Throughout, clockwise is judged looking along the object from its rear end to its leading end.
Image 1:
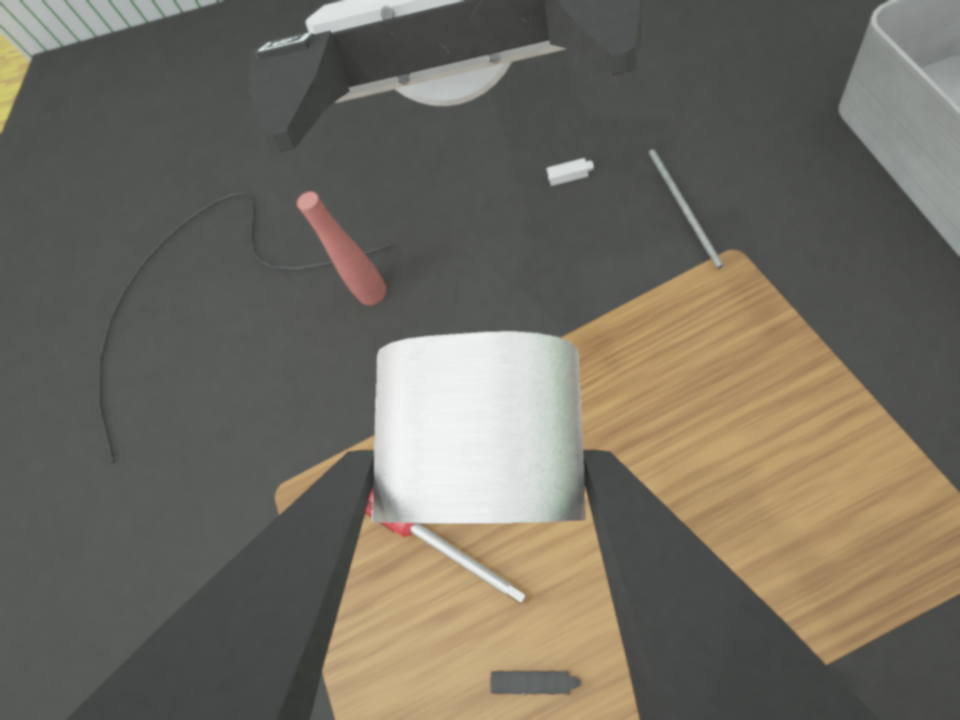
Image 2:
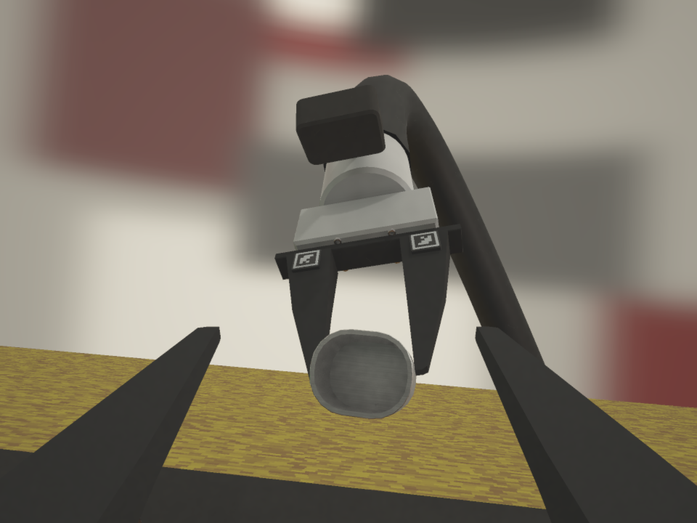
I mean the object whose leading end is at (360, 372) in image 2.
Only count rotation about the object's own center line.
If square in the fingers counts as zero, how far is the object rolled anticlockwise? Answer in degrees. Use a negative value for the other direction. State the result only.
+13

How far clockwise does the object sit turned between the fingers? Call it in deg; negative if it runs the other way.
-13
